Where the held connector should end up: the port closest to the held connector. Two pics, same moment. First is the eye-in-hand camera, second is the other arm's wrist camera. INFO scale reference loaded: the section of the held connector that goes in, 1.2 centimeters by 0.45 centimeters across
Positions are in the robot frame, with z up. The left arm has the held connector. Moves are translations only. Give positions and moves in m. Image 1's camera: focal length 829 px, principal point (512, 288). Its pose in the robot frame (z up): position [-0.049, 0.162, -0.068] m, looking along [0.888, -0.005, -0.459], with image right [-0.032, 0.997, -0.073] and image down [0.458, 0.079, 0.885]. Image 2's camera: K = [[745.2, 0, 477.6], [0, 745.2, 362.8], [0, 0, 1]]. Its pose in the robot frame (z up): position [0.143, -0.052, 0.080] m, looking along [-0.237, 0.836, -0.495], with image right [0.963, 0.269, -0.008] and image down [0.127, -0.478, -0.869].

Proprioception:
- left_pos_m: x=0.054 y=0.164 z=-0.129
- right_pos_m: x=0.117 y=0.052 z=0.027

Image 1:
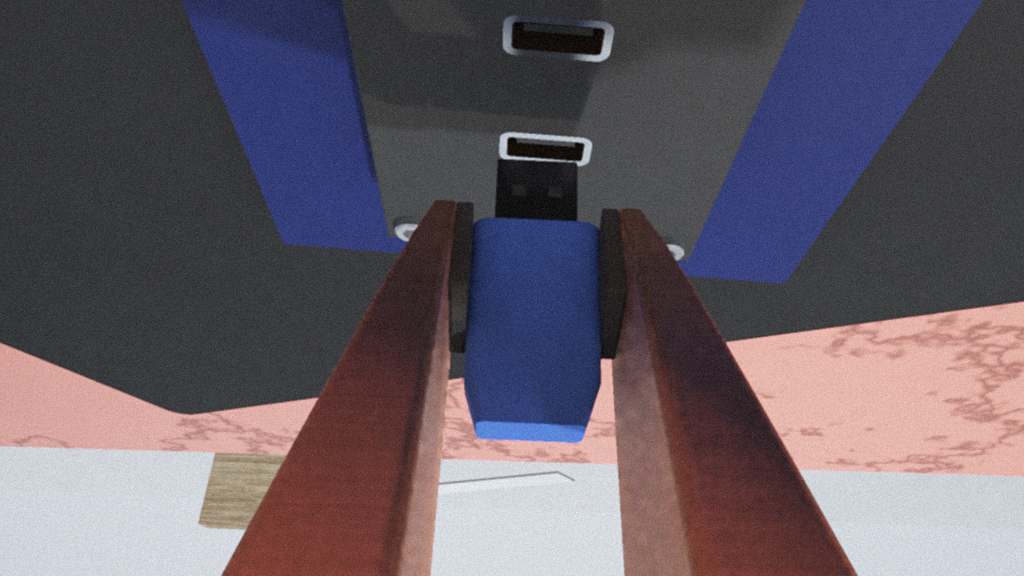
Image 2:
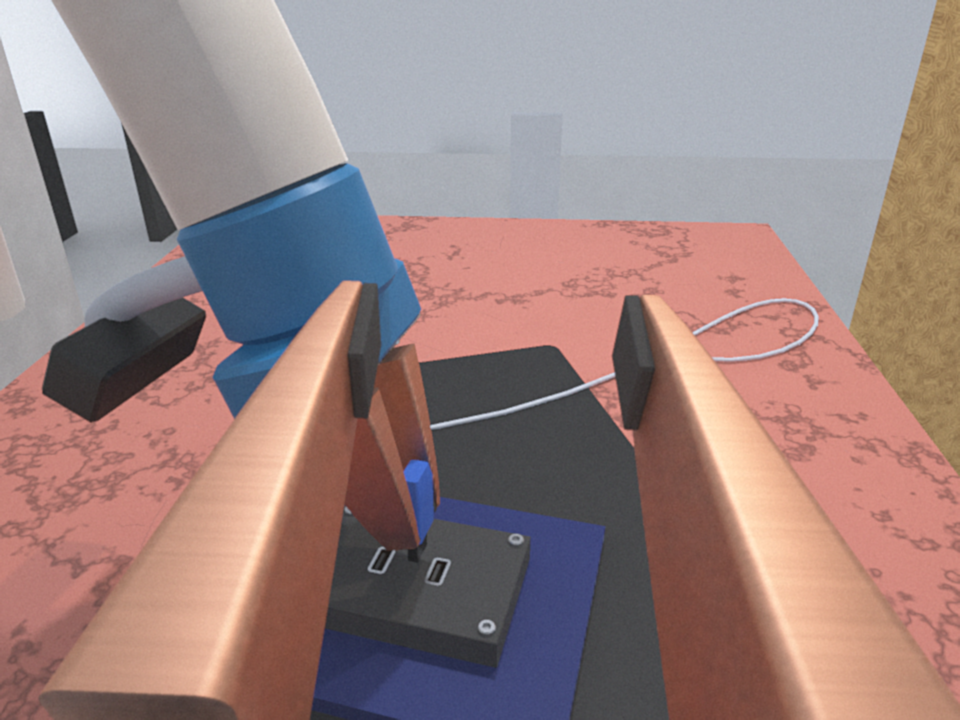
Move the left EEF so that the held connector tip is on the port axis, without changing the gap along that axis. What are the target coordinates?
x=0.062 y=0.165 z=-0.129
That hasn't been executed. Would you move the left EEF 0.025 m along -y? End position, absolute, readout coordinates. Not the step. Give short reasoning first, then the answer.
Now at x=0.054 y=0.164 z=-0.129
Move by x=0.000 y=-0.025 z=0.000
x: 0.054 + 0.000 = 0.054
y: 0.164 - 0.025 = 0.139
z: -0.129 + 0.000 = -0.129
So: x=0.054 y=0.139 z=-0.129
